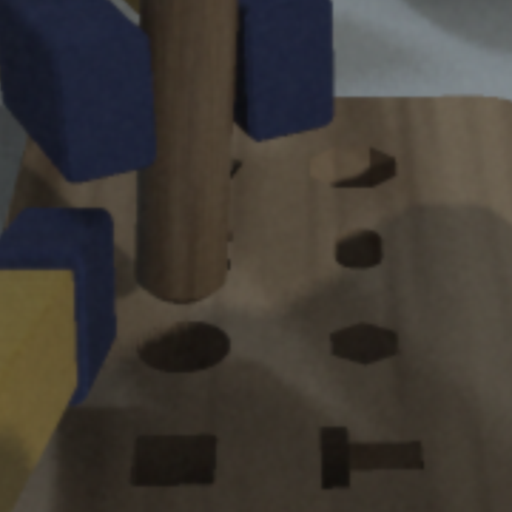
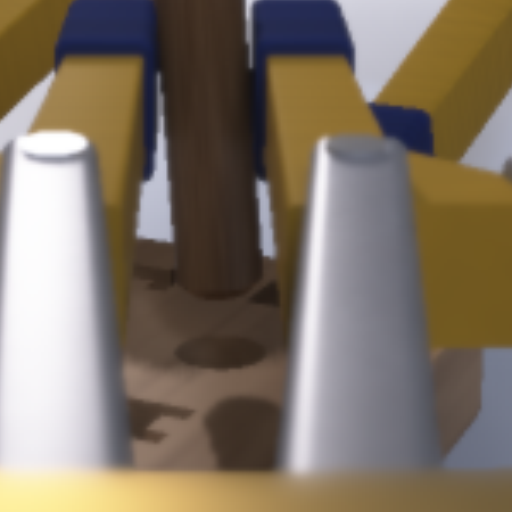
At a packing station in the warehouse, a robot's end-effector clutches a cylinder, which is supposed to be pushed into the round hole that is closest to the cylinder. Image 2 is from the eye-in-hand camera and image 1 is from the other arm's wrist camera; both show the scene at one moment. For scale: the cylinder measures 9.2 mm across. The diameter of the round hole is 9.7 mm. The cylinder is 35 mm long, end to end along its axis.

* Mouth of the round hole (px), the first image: (183, 346)
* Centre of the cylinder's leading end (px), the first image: (180, 287)
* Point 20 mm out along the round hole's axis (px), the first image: (174, 175)
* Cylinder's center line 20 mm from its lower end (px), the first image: (185, 107)
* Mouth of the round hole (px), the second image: (220, 352)
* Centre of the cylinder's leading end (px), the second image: (220, 289)
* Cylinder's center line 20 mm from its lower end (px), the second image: (207, 104)
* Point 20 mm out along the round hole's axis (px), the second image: (221, 171)
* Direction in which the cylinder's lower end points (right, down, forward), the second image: [0.07, 0.98, 0.18]
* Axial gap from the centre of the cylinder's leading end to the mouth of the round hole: 7.1 mm
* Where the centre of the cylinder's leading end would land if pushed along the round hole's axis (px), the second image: (220, 352)
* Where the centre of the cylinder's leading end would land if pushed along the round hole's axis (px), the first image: (183, 346)

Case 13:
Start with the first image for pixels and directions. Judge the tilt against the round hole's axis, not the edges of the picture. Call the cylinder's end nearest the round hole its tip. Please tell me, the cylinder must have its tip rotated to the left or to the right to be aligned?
To the right.

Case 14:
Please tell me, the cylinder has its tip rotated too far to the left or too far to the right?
Too far to the left.

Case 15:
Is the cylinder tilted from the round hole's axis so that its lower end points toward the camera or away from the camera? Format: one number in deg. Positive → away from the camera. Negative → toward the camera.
-1.1

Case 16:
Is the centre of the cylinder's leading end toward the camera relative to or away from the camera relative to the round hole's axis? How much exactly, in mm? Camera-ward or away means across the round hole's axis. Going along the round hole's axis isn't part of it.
0.0 mm

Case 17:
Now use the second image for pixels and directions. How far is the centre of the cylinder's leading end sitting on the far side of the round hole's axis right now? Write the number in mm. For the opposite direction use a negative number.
0.0
